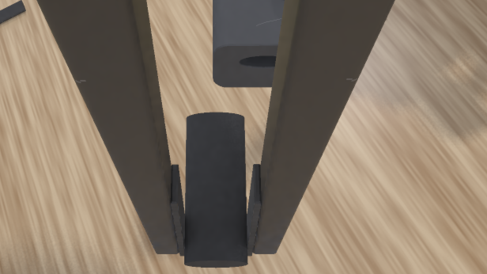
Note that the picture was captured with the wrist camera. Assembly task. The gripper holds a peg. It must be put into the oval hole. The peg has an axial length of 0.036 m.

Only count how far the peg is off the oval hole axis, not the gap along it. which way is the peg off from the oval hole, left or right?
left

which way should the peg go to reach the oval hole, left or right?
right

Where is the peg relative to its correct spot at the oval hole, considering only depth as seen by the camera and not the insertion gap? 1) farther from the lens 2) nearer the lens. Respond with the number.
2

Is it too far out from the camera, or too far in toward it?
Too far in toward the camera, 8.9 mm.

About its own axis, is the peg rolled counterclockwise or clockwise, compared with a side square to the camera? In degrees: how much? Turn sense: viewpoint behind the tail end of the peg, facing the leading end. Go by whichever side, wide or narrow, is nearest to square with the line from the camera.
0°

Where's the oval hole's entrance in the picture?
[265, 62]

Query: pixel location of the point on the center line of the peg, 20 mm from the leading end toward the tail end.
[215, 196]

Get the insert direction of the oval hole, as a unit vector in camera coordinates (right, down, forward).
[0.00, -0.94, 0.35]

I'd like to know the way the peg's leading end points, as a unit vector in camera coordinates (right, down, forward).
[0.00, -0.94, 0.35]

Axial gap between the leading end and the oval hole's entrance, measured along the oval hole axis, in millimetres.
21.3 mm

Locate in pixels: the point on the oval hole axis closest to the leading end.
[268, 135]

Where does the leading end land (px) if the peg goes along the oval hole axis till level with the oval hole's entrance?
[215, 42]
